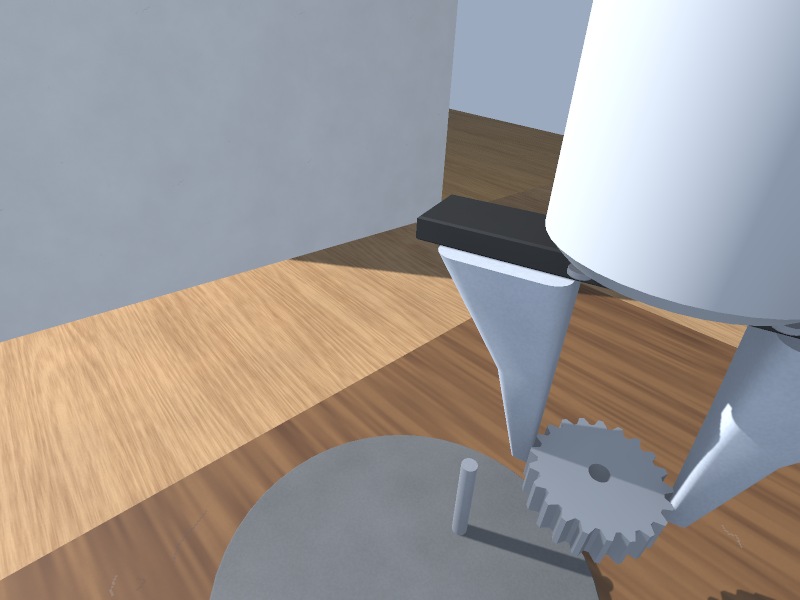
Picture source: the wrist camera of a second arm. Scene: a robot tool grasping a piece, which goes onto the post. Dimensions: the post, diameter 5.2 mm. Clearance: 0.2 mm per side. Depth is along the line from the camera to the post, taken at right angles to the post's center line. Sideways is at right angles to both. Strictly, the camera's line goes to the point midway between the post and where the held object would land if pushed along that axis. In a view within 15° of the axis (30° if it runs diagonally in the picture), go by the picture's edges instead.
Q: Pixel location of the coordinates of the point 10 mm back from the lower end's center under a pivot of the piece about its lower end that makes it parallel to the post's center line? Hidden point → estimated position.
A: (597, 472)
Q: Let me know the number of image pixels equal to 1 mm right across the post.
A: 3.2
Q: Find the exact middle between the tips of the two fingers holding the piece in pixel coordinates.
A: (593, 482)
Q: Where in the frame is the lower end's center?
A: (588, 496)
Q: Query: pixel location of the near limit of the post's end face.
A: (467, 470)
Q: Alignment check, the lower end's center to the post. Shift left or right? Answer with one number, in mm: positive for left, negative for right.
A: 34.6
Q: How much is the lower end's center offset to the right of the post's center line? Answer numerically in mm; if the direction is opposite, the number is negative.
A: 34.6
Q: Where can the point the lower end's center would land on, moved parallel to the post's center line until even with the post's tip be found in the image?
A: (583, 511)
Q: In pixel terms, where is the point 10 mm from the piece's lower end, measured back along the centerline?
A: (597, 476)
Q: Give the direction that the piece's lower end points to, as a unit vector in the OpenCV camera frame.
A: [-0.02, 0.79, 0.61]
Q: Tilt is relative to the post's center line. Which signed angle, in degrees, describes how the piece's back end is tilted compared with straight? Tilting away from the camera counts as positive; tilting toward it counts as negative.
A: -6°
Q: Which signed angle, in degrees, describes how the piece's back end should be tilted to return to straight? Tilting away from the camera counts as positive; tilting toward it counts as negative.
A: +6°
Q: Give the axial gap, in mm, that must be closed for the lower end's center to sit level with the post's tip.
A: 6.6 mm
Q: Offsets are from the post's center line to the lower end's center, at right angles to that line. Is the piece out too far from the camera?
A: No
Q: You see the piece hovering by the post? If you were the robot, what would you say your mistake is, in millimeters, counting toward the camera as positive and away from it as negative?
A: +1.9 mm
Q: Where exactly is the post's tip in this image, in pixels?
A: (469, 464)
